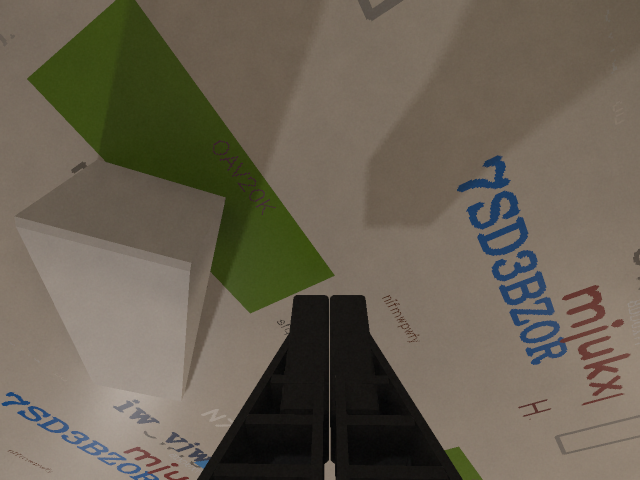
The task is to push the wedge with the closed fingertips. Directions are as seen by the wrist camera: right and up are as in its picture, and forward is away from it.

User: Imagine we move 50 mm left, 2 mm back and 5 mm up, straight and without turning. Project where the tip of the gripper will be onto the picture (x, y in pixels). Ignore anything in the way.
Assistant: (99, 299)

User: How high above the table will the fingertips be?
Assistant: 16 mm

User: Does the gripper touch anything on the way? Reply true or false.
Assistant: true

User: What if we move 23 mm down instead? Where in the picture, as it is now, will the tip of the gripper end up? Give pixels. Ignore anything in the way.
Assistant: (329, 423)

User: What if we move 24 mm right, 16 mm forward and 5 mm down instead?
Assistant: (415, 324)
